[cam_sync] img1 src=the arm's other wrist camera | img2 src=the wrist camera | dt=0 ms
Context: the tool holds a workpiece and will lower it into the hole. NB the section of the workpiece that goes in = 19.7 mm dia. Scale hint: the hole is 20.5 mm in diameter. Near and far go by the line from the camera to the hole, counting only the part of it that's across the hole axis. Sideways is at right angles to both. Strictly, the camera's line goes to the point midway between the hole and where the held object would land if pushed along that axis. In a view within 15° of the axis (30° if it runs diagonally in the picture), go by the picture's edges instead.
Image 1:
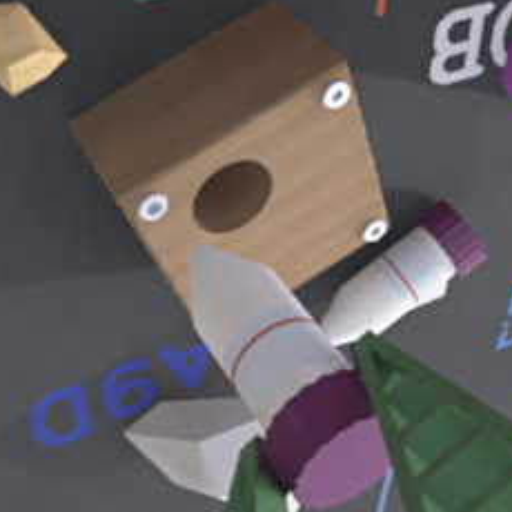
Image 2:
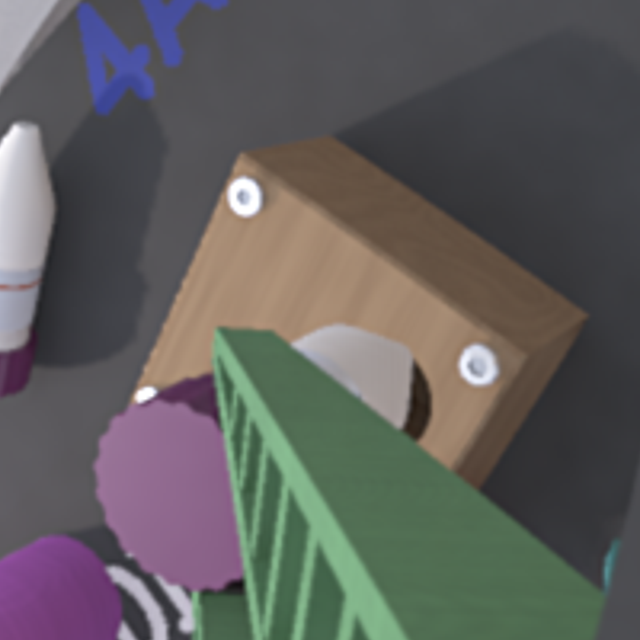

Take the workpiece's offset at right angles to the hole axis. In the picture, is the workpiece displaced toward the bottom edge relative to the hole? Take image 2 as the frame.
No

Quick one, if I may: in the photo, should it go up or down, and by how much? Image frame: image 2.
Down, 4.1 mm

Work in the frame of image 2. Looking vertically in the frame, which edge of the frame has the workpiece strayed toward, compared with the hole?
The top edge

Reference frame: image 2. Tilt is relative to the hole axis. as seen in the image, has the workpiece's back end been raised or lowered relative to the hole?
it's been lowered.

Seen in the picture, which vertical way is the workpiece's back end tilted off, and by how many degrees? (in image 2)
Down, 2.4°

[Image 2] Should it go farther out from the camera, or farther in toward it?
Farther out from the camera, 13.4 mm.
